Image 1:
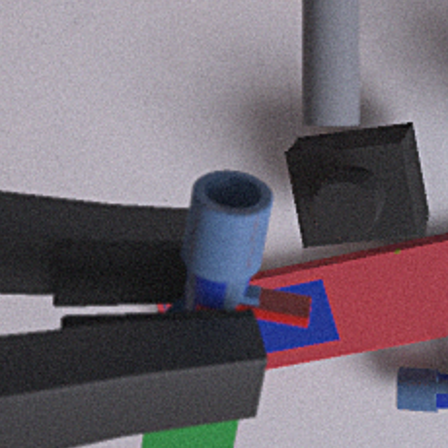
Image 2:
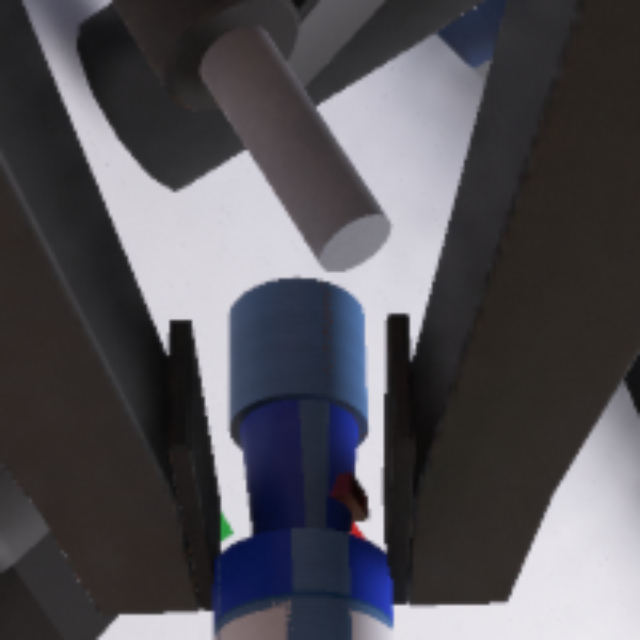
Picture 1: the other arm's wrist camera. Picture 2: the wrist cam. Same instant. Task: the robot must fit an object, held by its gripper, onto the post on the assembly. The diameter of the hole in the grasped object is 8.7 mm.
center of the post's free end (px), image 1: [330, 124]
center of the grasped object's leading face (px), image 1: [233, 191]
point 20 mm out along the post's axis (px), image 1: [330, 266]
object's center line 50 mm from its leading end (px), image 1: [189, 441]
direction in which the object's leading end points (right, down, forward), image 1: [0.19, -0.91, -0.37]
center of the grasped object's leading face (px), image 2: [296, 315]
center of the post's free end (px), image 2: [355, 244]
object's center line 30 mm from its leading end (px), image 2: [303, 618]
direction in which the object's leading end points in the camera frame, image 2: [-0.04, -0.93, 0.36]
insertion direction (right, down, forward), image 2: [-0.49, -0.83, 0.27]
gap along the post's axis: 10.6 mm
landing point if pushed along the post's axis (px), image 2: [241, 227]
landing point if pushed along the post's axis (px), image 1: [233, 120]
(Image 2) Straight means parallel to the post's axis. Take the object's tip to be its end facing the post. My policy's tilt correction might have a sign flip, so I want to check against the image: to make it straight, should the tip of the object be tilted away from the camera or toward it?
The tip should be tilted toward the camera.
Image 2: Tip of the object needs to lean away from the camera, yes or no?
No
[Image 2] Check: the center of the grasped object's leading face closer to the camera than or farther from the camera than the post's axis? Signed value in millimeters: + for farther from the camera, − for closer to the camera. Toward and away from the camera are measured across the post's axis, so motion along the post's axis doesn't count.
-14.4
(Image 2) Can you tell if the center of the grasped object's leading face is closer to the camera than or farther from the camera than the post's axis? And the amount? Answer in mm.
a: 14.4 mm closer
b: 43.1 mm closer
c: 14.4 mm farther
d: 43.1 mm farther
a
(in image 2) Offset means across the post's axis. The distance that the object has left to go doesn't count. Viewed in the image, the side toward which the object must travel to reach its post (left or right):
Right
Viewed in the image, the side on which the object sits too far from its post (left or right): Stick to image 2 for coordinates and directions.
Left
